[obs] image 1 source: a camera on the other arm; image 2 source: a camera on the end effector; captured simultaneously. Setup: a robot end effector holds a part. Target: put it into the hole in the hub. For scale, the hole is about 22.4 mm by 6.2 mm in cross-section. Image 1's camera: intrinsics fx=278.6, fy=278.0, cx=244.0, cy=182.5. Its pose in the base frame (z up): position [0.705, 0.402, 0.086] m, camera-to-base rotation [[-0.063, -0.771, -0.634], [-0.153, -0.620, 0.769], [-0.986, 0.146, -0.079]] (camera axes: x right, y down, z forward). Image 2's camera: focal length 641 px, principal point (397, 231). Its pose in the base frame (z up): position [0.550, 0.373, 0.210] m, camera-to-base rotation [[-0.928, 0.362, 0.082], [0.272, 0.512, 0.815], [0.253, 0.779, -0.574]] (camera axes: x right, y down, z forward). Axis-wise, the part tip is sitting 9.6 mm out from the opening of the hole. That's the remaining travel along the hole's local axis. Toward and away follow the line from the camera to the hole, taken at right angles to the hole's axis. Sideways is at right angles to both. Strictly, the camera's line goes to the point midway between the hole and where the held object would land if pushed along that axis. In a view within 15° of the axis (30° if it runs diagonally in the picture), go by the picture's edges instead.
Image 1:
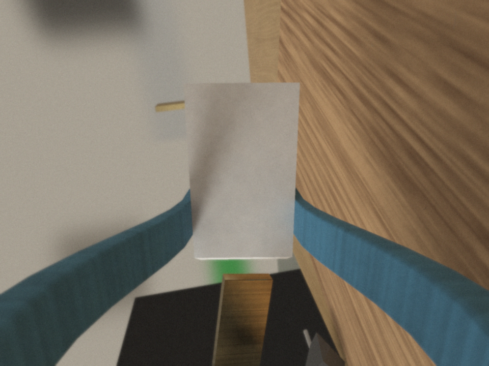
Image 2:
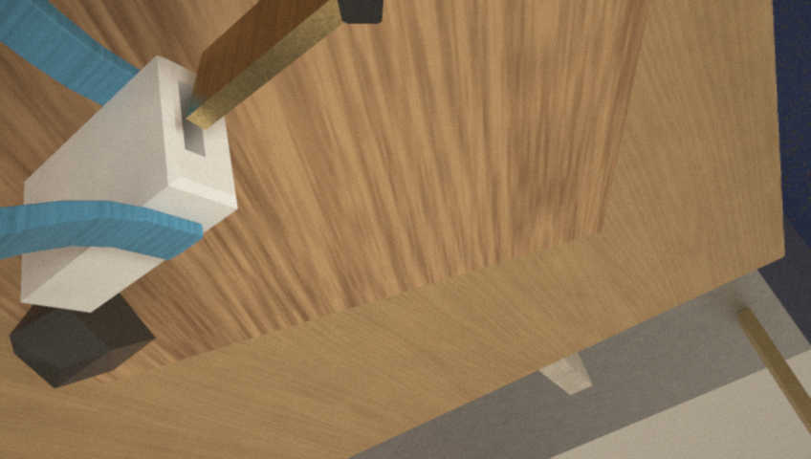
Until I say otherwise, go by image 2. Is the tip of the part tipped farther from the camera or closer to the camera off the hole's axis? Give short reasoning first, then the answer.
Tip at (203, 91)
30 mm back along its center line: (280, 25)
If it were straight, that would be at (287, 17)
The difference has a component of 9.1 px closer to the camera
At about 1.91 px/mm, that's 9.1 / 1.91 = 4.8 mm
Its tail end leans asin(4.8 / 30) = 9° that way, so its tip points farther from the camera
Answer: Farther
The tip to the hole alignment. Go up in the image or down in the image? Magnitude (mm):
3.0 mm down
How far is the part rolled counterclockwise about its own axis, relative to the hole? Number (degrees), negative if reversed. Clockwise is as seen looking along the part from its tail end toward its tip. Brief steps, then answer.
Across its tip, its midline runs from (193, 85) to (212, 96)
Matched to the hole, that would run from (193, 86) to (213, 94)
So it's rolled about 12° clockwise
Answer: -12
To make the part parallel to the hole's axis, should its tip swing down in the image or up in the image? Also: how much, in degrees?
1° down
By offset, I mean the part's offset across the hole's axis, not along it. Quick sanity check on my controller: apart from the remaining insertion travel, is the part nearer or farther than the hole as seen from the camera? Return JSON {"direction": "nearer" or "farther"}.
{"direction": "nearer"}
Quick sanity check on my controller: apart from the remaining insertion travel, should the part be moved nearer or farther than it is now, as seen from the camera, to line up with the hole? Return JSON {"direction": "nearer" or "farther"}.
{"direction": "farther"}
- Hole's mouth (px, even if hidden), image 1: (247, 252)
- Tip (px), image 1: (247, 276)
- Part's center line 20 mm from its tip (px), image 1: (242, 316)
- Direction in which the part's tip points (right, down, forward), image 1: [0.12, -0.98, -0.18]
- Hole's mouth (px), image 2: (191, 118)
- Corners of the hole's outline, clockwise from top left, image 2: (177, 79), (197, 89), (205, 157), (184, 149)
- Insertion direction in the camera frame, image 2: [-0.77, 0.45, 0.46]
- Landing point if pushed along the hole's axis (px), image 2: (179, 111)
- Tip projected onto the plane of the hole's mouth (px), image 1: (247, 257)
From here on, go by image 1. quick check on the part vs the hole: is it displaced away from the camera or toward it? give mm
toward the camera, 3.6 mm
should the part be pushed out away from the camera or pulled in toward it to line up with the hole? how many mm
pushed out away from the camera, 3.6 mm
